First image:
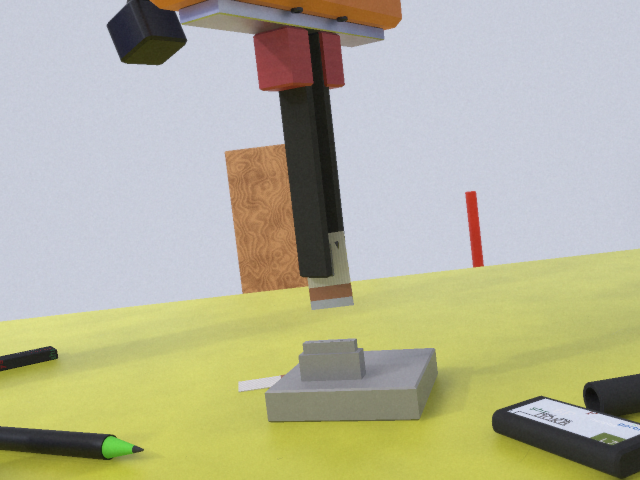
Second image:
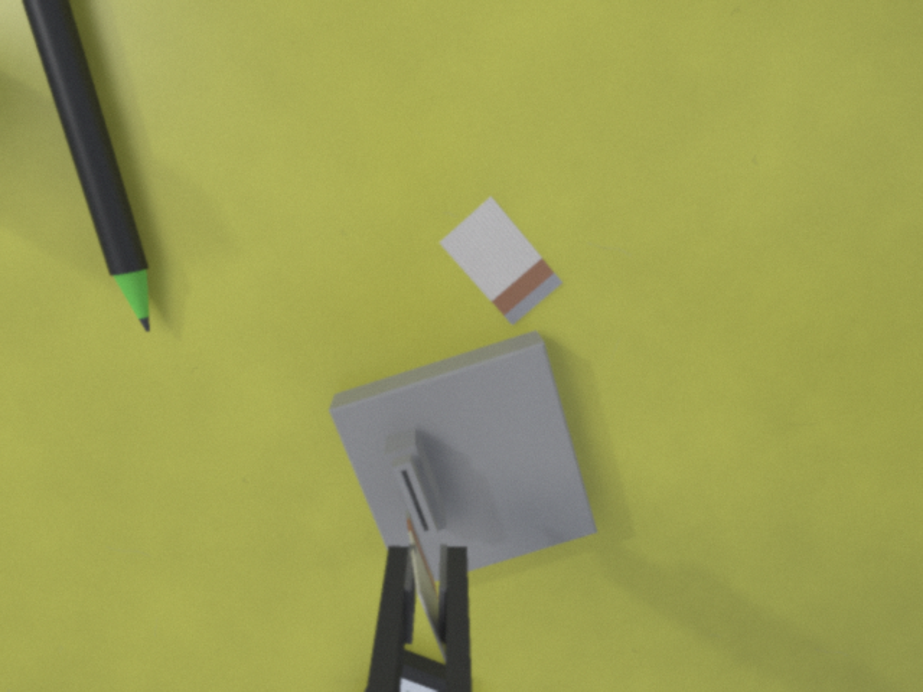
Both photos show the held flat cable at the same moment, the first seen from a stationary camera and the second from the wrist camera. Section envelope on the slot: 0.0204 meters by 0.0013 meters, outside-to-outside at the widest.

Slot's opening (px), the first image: [329, 340]
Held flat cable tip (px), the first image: [332, 307]
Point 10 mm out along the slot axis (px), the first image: [326, 319]
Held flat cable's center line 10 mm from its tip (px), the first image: [329, 285]
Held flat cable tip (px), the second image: [419, 544]
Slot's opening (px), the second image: [415, 501]
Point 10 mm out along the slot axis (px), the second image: [415, 522]
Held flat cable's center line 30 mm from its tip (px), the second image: [432, 620]
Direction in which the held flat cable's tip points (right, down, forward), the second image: [-0.15, -0.22, 0.96]
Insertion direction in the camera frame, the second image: [-0.06, -0.30, 0.95]
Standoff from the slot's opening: 15.1 mm
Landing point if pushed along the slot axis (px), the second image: [420, 511]
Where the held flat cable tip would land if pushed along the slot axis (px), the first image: [336, 340]
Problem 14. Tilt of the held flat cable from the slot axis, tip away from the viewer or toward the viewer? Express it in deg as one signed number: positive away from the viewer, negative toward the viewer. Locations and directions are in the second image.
+5
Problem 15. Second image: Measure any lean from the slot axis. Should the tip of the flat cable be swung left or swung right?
It should be swung right.
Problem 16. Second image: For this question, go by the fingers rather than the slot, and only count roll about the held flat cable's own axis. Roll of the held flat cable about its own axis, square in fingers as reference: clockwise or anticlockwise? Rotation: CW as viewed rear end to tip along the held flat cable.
Anticlockwise
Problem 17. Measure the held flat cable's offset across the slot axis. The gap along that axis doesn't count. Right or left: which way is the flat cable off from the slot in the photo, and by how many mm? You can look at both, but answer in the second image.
Right, 1.3 mm
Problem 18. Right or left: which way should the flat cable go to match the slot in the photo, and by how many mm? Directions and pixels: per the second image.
Left, 1.3 mm
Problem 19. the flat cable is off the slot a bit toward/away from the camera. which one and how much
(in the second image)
away, 3.0 mm
